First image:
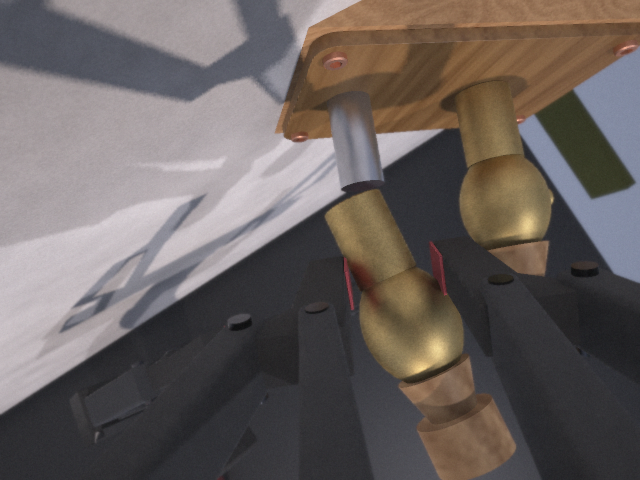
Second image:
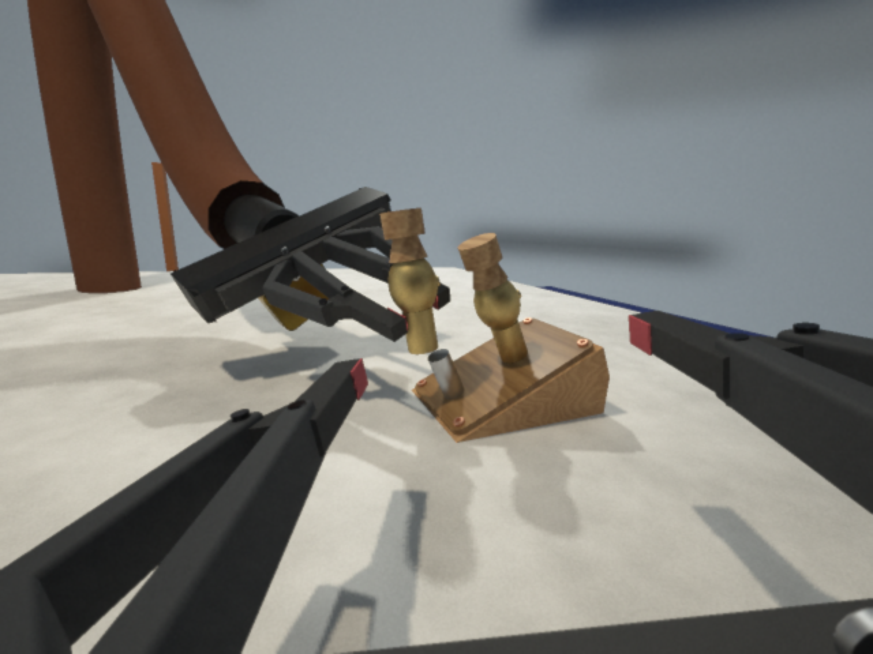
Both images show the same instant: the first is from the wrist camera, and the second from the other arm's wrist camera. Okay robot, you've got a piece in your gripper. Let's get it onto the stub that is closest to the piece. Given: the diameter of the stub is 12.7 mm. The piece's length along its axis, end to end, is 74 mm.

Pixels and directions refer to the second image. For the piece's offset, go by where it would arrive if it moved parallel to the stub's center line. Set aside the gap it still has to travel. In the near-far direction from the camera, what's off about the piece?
It's too far from the camera.

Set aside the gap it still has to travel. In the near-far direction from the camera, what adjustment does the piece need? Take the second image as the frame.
Move it nearer the camera.

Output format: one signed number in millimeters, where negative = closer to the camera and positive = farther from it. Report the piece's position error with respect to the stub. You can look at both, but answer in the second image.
2.8

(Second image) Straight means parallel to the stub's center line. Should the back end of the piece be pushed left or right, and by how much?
Left, 13.9°

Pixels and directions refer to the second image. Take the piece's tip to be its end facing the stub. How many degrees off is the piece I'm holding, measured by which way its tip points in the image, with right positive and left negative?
-13.9°

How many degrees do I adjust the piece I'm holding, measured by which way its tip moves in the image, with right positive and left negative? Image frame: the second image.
13.9°

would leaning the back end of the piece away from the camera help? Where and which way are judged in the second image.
no

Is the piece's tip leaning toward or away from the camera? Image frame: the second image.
It's leaning toward the camera.

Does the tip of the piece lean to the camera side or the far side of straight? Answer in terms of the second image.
It leans to the camera side, by 8.6°.

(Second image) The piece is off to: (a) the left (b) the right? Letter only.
a
